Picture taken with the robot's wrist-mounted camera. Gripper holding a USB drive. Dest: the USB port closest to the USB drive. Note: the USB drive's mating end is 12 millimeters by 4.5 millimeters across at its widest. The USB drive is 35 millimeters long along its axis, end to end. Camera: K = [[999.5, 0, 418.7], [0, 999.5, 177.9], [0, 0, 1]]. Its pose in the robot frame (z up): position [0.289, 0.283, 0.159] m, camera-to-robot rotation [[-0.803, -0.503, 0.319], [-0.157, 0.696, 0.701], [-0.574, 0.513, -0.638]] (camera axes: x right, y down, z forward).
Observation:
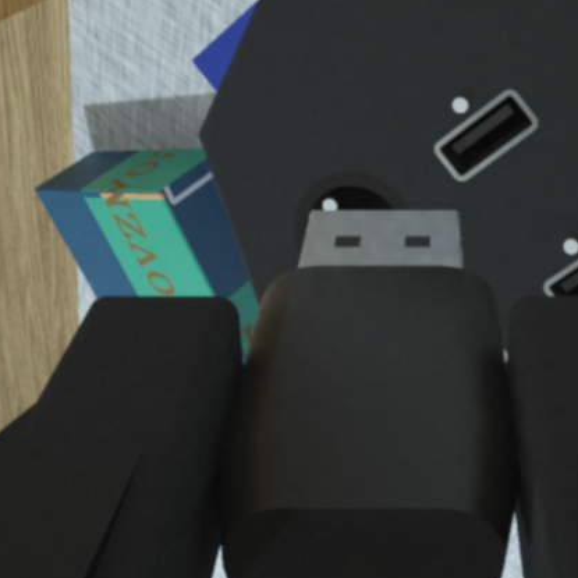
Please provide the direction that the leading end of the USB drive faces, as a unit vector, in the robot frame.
[0.50, 0.35, -0.79]
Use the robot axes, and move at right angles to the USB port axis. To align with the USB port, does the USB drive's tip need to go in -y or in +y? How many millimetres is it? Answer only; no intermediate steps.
4.2 mm +y
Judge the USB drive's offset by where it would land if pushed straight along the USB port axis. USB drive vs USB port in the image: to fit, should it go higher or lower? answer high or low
low
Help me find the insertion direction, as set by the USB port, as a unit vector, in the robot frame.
[0.24, 0.43, -0.87]
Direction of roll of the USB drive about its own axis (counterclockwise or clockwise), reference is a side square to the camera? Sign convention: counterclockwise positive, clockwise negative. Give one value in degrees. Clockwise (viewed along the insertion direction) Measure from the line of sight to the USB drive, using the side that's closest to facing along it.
4
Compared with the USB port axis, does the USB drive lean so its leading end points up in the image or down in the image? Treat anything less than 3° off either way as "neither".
Up
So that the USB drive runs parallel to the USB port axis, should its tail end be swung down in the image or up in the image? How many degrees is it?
8° up
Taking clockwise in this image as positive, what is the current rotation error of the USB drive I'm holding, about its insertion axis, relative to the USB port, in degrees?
+41°
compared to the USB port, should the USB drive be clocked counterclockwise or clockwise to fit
counterclockwise
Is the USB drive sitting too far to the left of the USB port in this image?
No
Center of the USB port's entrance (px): [485, 136]
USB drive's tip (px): [385, 233]
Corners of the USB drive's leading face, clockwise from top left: [310, 208], [459, 208], [458, 257], [313, 257]
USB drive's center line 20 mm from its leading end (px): [375, 379]
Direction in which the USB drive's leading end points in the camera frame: [0.00, -0.41, 0.91]
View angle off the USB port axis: 17°
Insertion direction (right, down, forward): [0.24, -0.27, 0.93]
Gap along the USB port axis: 52.6 mm
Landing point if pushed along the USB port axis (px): [493, 103]
